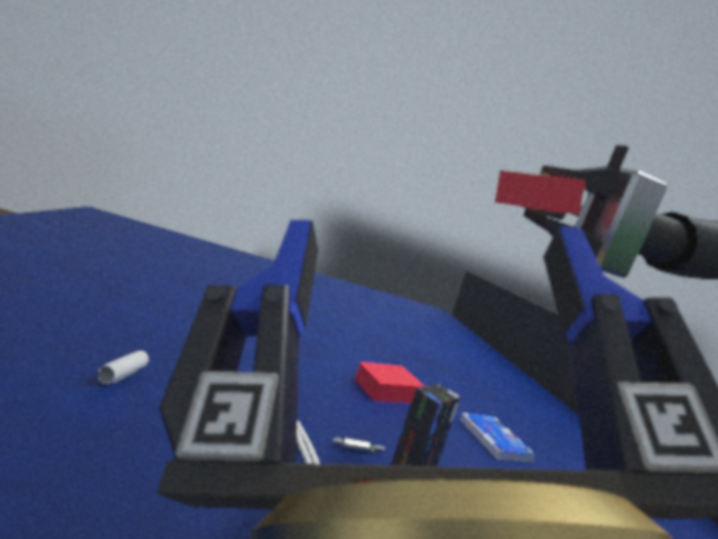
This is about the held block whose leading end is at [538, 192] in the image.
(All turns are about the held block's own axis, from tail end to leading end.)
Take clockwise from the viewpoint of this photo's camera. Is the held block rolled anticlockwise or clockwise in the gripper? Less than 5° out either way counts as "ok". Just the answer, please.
anticlockwise
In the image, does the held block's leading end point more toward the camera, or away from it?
toward
